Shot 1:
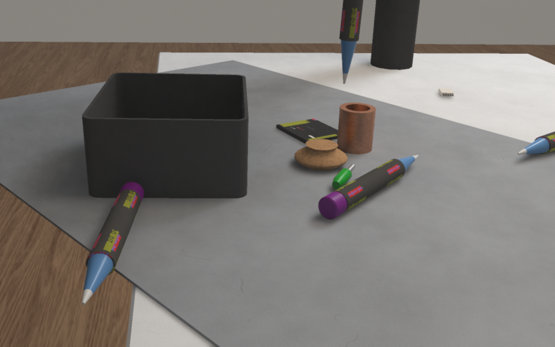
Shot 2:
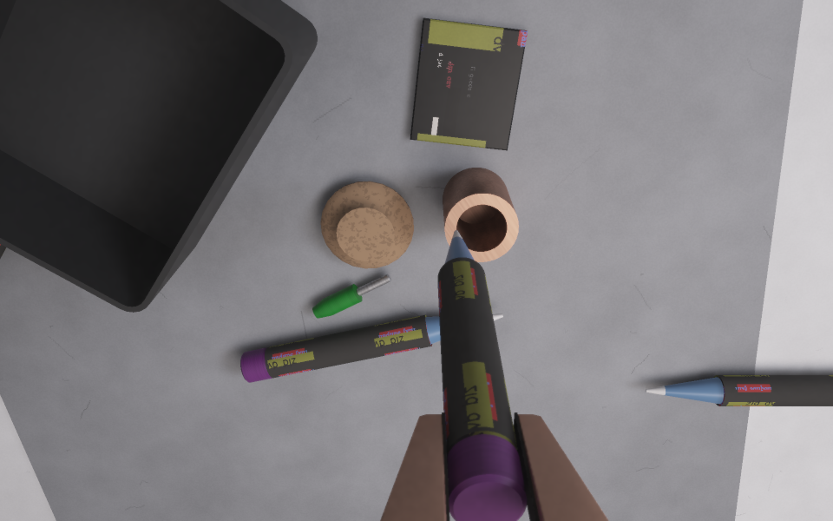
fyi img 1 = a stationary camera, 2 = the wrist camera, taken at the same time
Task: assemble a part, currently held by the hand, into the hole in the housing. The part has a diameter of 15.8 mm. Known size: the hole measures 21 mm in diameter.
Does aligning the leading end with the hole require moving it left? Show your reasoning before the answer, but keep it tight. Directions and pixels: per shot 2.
Leading end at (456, 232), hole at (481, 228)
Gap along the axis ≈ 20.8 mm
Pushed straight in, it lands at (453, 212)
Its miss has a component of 24.8 px left
Scale that way ≈ 2.44 px/mm
Offset = 24.8 / 2.44 = 10.2 mm
Final answer: no
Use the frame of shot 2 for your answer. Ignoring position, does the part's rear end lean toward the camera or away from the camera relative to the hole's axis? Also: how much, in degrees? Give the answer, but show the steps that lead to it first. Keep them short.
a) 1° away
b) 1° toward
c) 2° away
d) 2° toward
If it were straight, the part would be seen about 22° from end-on
It's seen about 24° from end-on
Its rear end leans 24 - 22 = 2° away from the camera, so its leading end points toward the camera
Final answer: c
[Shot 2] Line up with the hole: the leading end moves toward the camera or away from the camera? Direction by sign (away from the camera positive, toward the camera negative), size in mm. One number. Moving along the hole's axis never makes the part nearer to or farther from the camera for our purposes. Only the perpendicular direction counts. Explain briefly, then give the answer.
Shot 2: leading end at (456, 232), hole at (481, 228)
Shot 1: leading end at (344, 83), hole at (357, 107)
Let g be the gap along the axis, d the offset away from shot 2's camera, and s the offset to the right in shot 2
s ≈ -10.2 mm
In shot 2 it looks -0.8 mm out along the axis: 0.38 g + 0.92 d + 0.05 s = -0.8
In shot 1 it looks 18.9 mm out along the axis: 0.96 g - 0.15 d + 0.24 s = 18.9
Solving: g = 20.8 mm, d = -8.9 mm
Final answer: 8.9
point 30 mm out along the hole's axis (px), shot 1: (360, 72)
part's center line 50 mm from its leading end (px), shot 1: (350, 23)
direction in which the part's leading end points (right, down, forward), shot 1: [-0.06, 0.91, 0.41]
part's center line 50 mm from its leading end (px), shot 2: (463, 298)
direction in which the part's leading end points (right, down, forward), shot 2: [0.00, -0.45, 0.89]
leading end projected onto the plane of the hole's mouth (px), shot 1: (342, 107)
